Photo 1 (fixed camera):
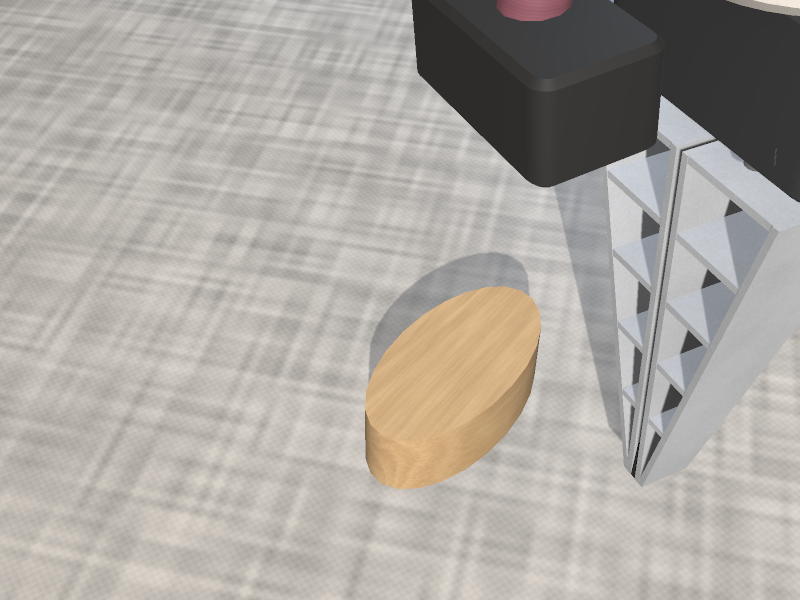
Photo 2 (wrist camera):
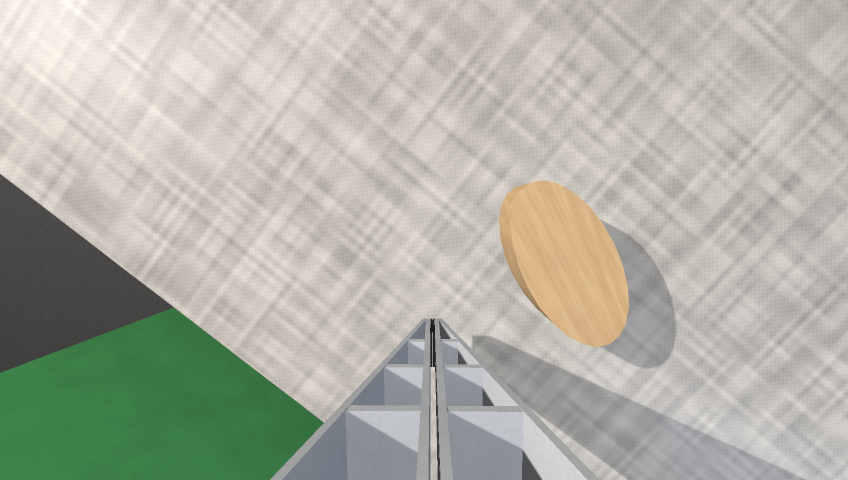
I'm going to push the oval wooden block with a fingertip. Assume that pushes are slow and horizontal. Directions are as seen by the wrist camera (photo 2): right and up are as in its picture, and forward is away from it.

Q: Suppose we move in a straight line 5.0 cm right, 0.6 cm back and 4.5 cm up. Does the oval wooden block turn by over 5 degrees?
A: Yes.
